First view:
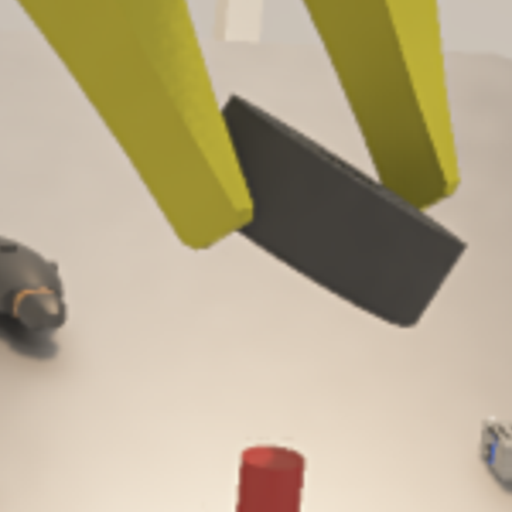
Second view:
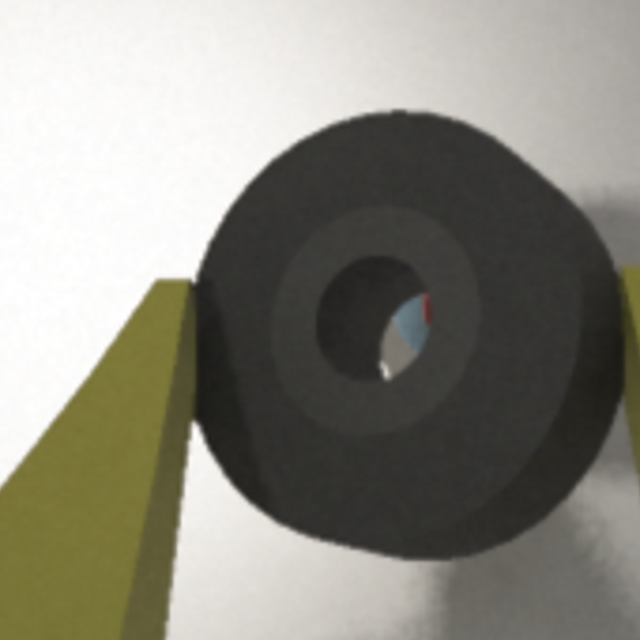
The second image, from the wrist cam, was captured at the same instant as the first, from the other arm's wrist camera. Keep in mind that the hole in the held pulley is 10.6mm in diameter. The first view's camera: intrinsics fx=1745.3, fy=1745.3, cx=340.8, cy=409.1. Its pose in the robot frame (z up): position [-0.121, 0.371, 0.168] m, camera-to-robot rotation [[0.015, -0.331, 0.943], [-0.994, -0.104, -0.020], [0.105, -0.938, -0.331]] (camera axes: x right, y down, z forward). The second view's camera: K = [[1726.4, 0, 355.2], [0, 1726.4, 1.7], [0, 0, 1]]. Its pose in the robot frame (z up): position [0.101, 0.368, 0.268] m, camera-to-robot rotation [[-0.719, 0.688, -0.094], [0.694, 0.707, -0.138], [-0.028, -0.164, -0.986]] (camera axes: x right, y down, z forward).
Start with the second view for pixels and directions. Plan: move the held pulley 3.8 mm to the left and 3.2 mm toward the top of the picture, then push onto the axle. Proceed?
No. That move goes the wrong way. Swing the held pulley's back end 24.0° to the right and 13.1° toward the bottom of the picture, pivoting on its leading end. Shift the held pulley 3.8 mm to the right and 3.2 mm toward the top of the picture. Then push it straight on.
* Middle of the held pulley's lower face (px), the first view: [296, 255]
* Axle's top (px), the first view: [273, 457]
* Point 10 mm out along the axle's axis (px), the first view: [280, 387]
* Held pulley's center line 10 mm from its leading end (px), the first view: [337, 191]
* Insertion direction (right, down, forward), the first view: [-0.10, 0.94, 0.33]
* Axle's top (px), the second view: [466, 309]
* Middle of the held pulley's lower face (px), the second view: [435, 349]
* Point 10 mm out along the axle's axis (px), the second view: [470, 311]
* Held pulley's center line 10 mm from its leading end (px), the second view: [388, 326]
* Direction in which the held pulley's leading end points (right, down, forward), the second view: [0.43, 0.37, 0.82]
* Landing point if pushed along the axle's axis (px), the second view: [430, 341]
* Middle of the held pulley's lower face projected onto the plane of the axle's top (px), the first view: [277, 444]
